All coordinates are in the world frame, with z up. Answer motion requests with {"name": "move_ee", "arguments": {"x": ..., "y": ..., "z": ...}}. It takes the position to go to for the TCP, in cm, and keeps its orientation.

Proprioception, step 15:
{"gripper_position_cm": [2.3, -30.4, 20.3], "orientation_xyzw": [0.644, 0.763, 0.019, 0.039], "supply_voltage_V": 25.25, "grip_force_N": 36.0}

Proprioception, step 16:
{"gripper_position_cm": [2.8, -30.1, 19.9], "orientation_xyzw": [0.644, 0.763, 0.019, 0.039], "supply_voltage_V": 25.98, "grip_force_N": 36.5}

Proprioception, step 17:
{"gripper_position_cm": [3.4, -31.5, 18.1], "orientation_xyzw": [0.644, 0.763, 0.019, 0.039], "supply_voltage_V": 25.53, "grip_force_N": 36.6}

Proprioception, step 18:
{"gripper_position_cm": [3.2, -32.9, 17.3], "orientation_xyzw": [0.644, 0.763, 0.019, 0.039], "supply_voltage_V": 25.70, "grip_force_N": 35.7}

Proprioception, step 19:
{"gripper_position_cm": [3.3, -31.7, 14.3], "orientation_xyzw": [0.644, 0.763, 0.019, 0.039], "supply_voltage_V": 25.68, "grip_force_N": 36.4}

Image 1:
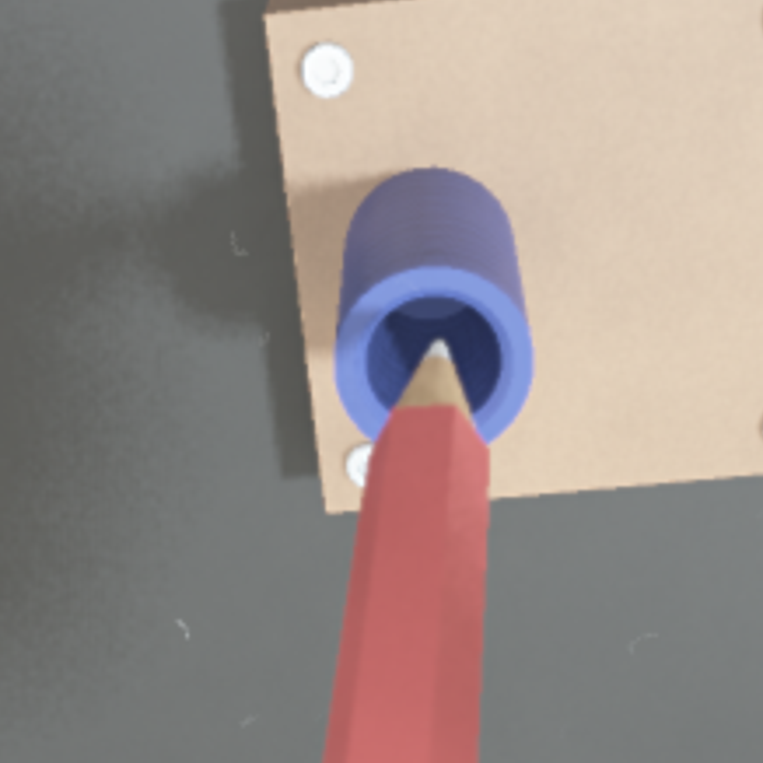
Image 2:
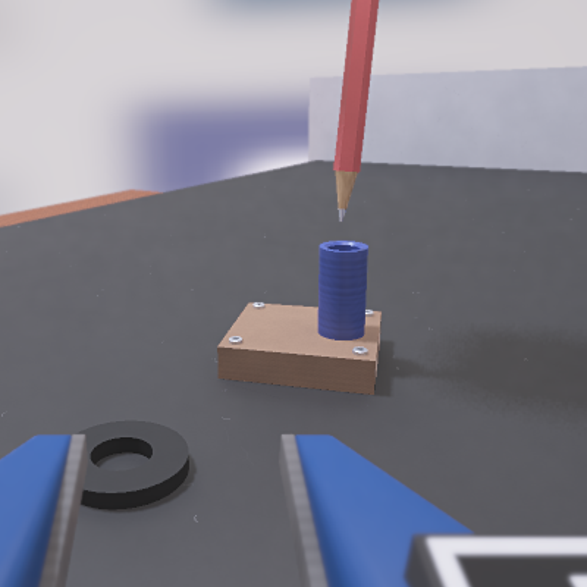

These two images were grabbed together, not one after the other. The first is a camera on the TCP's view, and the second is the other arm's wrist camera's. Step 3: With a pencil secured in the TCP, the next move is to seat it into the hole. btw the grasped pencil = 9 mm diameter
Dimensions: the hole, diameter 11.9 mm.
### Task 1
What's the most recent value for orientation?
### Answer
[0.644, 0.763, 0.019, 0.039]

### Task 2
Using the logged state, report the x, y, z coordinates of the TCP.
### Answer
[3.3, -31.7, 14.3]

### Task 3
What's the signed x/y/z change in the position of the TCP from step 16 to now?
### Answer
[0.5, -1.6, -5.6]
